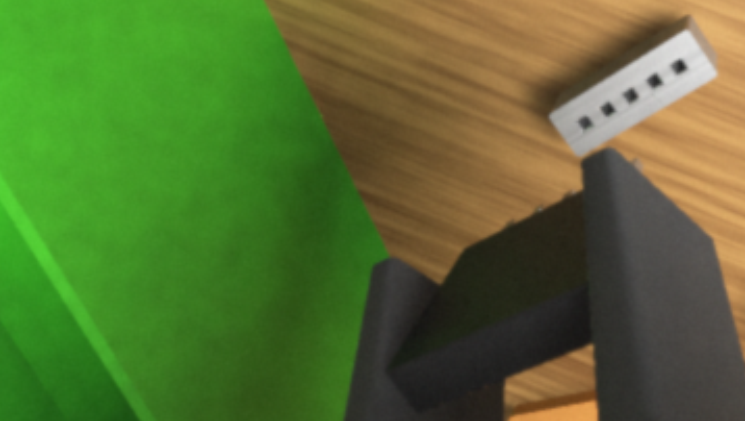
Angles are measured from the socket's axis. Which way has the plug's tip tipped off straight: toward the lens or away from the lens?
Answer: Toward the lens, by 2°.
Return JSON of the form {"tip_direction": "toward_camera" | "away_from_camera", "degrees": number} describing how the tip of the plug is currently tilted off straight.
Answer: {"tip_direction": "toward_camera", "degrees": 2}
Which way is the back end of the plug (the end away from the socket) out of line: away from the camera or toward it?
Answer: Away from the camera
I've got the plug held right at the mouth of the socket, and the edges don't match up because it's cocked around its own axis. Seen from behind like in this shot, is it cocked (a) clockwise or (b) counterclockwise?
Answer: a
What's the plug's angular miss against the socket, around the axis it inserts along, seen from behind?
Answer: 2 degrees clockwise
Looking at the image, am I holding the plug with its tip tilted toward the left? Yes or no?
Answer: No
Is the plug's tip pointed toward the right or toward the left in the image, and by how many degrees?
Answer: Toward the right, 3°
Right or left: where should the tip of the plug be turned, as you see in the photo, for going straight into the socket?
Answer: left
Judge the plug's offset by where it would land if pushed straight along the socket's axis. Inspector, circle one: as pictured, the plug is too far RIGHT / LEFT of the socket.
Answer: Left
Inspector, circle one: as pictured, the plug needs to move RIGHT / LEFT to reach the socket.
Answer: Right
